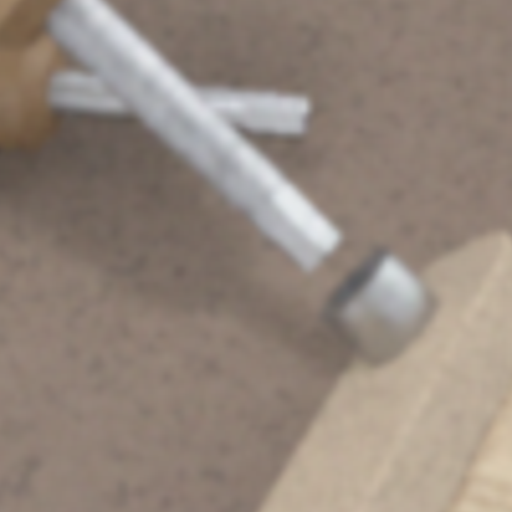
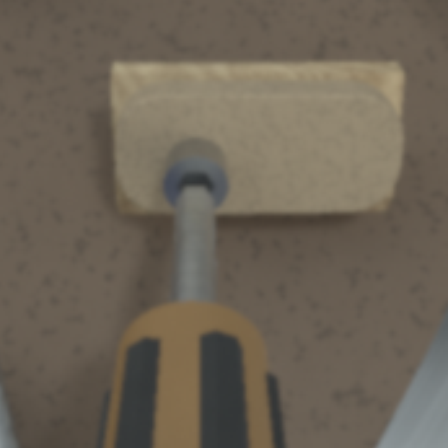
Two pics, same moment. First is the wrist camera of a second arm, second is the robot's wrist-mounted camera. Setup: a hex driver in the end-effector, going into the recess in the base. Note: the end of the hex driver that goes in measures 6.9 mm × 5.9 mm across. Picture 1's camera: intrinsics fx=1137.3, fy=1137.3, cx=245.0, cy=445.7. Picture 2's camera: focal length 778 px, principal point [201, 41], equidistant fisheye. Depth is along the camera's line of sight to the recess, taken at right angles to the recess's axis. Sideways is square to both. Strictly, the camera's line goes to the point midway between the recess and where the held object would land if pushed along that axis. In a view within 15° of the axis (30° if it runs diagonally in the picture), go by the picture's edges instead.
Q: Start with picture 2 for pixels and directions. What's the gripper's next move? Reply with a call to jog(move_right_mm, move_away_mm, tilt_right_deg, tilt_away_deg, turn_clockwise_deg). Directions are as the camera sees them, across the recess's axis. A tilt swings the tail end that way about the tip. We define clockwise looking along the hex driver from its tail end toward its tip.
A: jog(0.1, 0.0, 0, 0, 0)
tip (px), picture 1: [322, 254]
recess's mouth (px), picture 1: [352, 284]
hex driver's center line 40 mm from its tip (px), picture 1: [79, 20]
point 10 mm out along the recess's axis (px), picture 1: [296, 230]
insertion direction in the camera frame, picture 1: [0.72, 0.64, 0.26]
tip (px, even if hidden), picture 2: [195, 200]
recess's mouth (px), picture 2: [195, 186]
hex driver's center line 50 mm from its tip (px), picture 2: [191, 381]
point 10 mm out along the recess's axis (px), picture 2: [195, 212]
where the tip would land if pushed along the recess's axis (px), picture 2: [195, 186]
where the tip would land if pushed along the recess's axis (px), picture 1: [353, 284]
